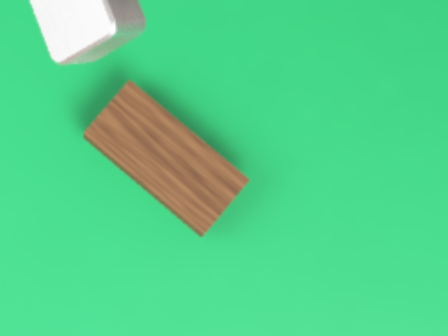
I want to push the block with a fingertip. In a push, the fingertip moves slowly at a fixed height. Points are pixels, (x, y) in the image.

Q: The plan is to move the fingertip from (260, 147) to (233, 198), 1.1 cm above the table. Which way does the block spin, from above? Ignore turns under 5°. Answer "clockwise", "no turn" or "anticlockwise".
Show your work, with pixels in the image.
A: In the image, it goes mostly down.
The center of mass is at (165, 158).
The push's line passes right of the center of mass.
Pushing down, right of the center of mass, turns it clockwise.
Answer: clockwise
